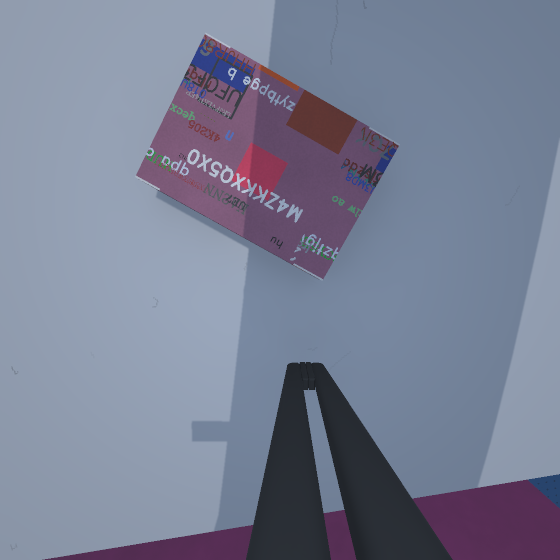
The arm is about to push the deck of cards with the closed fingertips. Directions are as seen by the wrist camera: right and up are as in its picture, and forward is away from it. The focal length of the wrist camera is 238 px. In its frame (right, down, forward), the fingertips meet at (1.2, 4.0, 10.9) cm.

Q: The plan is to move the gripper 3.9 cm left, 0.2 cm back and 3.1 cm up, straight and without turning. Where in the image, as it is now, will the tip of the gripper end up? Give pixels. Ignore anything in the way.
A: (219, 299)

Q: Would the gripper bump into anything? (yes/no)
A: no
